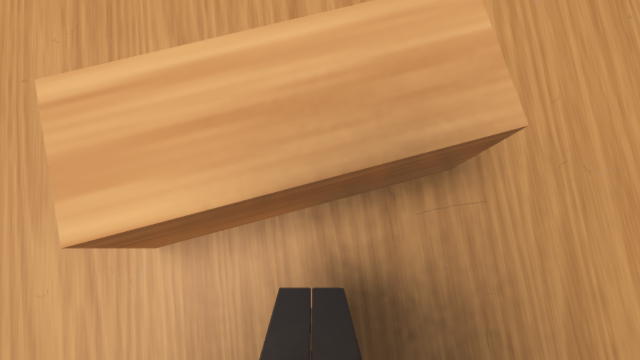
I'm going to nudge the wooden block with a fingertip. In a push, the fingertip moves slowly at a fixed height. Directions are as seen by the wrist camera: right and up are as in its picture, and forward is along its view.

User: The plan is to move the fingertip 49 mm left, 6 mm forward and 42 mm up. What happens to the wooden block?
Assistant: It slides, and turns clockwise by about 20° (seen from above).

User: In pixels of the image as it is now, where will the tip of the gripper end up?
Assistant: [148, 172]

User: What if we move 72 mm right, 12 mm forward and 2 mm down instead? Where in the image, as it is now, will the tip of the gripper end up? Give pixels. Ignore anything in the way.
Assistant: [541, 313]

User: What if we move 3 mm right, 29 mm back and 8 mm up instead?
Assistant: [321, 334]
